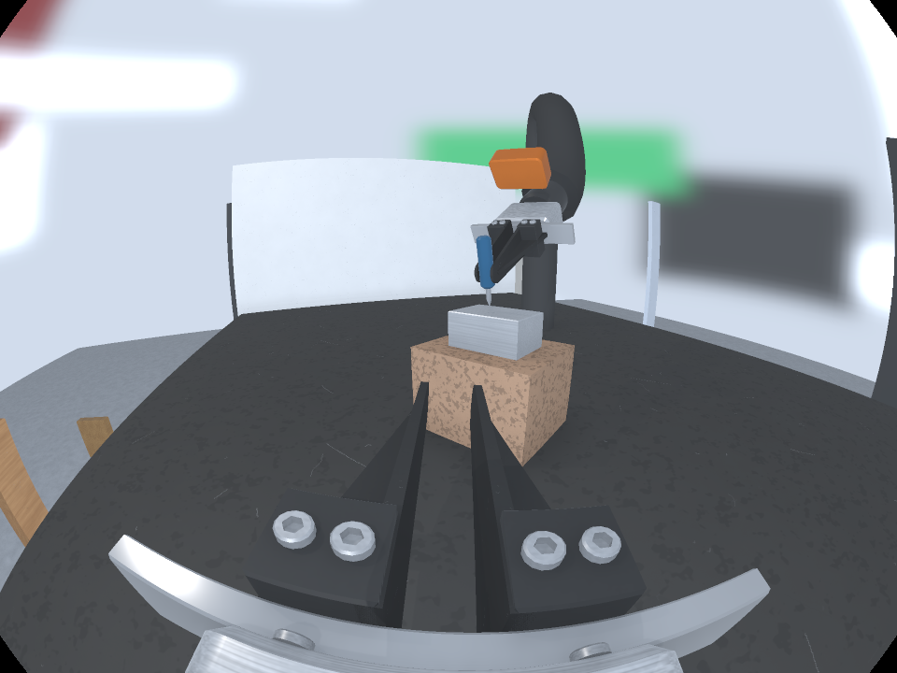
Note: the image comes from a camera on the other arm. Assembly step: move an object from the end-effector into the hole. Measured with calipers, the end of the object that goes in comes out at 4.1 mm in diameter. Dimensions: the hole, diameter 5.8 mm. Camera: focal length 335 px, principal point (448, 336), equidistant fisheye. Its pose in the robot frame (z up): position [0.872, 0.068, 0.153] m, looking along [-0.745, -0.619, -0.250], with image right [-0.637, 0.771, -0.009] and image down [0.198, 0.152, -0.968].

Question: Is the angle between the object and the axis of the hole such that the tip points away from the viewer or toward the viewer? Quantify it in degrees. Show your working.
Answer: If it were straight, the object would be seen about 81° from end-on
It's seen about 68° from end-on
Its rear end leans 81 - 68 = 13° toward the viewer, so its tip points away from the viewer
Answer: 13° away
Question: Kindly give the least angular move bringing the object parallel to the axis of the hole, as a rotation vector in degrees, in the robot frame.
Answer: [2, -14, 0]
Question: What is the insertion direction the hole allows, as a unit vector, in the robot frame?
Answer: [0.00, 0.00, -1.00]
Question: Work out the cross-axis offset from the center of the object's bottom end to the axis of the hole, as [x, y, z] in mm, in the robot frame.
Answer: [-0.1, 2.0, 0.0]
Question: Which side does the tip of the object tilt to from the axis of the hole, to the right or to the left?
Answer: right
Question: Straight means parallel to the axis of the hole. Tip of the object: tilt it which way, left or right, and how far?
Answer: 5° to the left
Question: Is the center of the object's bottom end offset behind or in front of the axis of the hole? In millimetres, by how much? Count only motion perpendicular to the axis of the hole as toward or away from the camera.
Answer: Unclear from this view: probably between 12.0 mm in front and 7.0 mm behind. A closer look or another angle would help.
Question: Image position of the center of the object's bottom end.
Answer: (489, 306)
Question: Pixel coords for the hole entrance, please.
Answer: (491, 312)
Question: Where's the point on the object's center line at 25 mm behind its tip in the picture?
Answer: (487, 276)
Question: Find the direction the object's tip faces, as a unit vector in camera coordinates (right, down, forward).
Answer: [0.13, 0.89, 0.44]
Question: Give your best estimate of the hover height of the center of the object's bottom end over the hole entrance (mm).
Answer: 5.0
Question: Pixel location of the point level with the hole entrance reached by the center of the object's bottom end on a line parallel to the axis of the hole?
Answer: (489, 312)
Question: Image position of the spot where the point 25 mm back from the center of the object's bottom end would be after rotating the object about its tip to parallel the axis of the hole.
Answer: (489, 275)
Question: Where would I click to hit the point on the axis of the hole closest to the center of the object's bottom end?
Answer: (491, 306)
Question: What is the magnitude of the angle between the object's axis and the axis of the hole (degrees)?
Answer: 14
